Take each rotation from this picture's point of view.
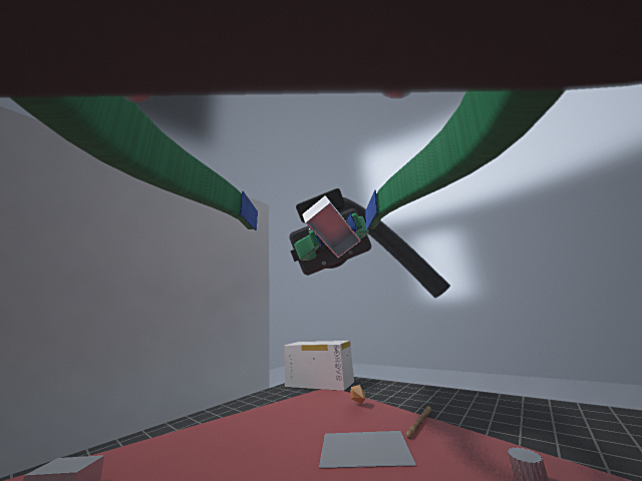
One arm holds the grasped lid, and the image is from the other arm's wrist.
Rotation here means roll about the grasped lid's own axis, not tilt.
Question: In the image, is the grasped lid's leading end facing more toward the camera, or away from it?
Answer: Toward

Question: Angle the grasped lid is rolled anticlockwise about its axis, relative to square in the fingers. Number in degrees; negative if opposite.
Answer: +19
